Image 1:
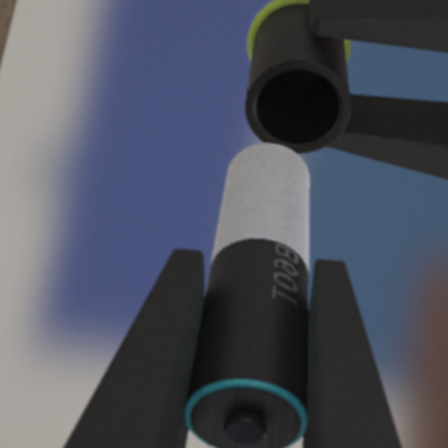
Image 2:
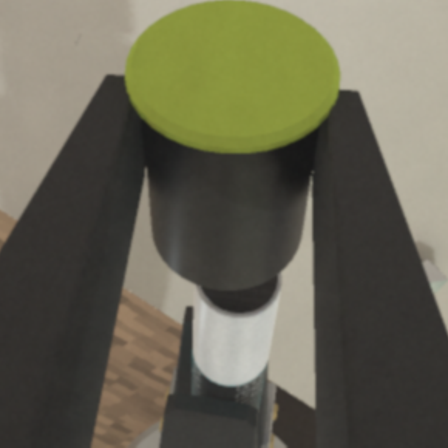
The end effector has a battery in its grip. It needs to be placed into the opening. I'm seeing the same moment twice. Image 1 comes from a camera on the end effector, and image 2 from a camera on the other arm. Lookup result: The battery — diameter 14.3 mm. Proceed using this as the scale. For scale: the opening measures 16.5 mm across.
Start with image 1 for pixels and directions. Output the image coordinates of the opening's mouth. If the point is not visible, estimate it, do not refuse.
(297, 110)
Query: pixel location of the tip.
(268, 177)
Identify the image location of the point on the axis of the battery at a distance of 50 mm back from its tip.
(245, 423)
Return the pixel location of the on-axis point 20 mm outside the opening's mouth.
(296, 168)
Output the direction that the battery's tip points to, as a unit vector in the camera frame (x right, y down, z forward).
[0.06, -0.63, 0.77]
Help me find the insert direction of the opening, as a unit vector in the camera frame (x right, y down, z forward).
[0.05, -0.65, 0.76]
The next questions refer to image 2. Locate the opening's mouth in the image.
(227, 223)
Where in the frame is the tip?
(238, 276)
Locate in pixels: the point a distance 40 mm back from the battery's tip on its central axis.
(227, 381)
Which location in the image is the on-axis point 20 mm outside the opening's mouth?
(224, 298)
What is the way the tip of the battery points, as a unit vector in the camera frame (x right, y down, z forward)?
[0.06, -0.73, -0.68]
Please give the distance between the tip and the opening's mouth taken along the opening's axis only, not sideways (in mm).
21 mm
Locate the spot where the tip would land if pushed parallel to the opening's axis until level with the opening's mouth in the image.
(243, 197)
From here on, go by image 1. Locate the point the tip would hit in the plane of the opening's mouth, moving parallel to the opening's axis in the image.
(272, 116)
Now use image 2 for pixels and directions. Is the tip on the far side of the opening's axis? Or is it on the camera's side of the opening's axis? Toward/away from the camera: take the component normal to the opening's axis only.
far side
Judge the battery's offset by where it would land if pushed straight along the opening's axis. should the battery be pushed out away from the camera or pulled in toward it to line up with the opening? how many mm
pulled in toward the camera, 5 mm
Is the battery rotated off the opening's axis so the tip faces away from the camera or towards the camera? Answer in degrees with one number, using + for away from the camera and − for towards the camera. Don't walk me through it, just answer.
-1
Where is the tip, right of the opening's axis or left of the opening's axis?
right
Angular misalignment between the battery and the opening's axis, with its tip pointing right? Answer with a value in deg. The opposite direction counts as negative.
1
